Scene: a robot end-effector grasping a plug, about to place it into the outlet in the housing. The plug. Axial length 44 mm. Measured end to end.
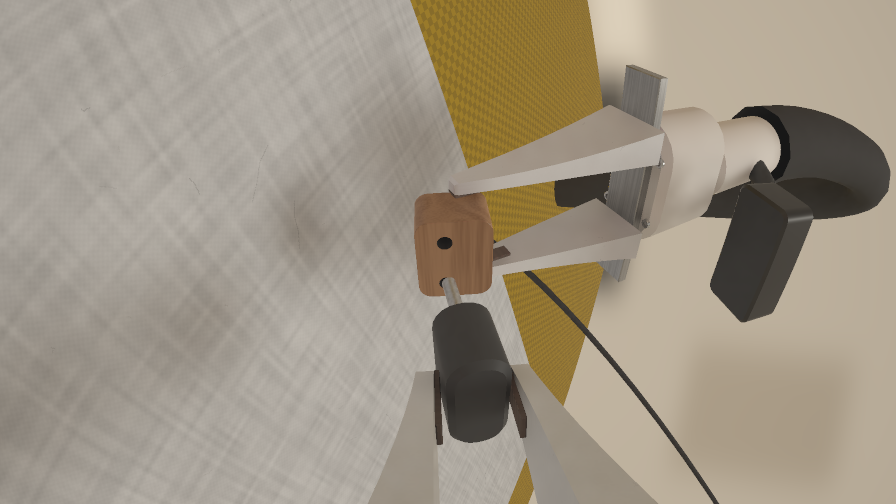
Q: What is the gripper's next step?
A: Swing the plug's back end 7.6° left and 2.5° away from the camera, pivoting on its tip. Shift the plug 1.7 mm away from the camera. Then push it straight in.
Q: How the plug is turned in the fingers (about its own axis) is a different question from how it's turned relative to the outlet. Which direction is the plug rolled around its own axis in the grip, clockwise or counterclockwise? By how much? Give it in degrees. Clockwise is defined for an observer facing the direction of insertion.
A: counterclockwise, 0.2°
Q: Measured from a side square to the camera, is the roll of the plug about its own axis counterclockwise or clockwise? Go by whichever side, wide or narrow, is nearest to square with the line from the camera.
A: clockwise
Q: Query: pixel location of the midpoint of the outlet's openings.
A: [445, 263]
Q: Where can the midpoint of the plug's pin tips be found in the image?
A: [449, 304]
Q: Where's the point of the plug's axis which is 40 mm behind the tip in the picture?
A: [477, 400]
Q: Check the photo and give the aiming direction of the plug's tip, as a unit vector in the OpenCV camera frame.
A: [-0.18, -0.56, 0.81]
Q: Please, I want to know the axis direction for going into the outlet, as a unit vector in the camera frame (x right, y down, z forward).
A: [-0.06, -0.61, 0.79]
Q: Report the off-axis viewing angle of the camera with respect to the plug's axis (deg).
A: 42.3°
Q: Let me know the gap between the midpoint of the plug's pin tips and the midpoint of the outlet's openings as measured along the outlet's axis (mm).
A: 23.3 mm
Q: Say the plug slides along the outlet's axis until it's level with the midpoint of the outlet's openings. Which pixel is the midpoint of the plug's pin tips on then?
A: [446, 260]
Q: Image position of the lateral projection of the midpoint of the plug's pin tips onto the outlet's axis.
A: [449, 307]
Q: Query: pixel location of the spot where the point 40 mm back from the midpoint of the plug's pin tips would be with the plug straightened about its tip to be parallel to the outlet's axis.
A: [458, 406]
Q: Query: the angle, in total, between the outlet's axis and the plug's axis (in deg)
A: 8.0°
